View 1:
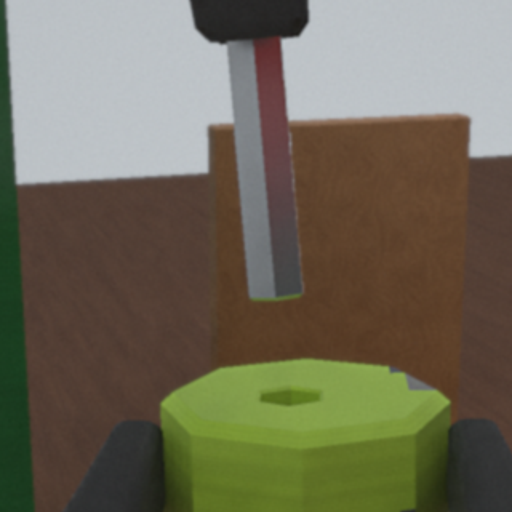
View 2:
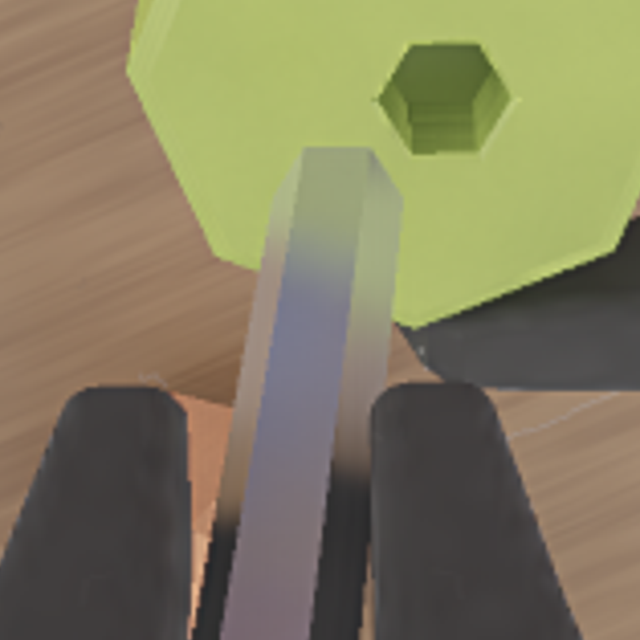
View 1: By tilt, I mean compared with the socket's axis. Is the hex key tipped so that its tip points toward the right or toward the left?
Its tip points toward the right.
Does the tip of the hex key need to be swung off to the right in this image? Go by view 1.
No.
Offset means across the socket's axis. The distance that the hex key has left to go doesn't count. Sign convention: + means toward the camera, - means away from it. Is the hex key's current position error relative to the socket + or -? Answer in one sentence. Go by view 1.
The error is -.
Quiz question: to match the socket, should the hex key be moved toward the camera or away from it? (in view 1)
Toward it
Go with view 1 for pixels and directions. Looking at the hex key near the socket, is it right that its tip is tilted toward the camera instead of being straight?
Yes
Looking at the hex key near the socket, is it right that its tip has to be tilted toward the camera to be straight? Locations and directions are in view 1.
No
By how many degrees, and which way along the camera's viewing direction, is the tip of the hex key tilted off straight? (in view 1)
4° toward the camera
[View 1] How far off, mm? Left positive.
1.4 mm
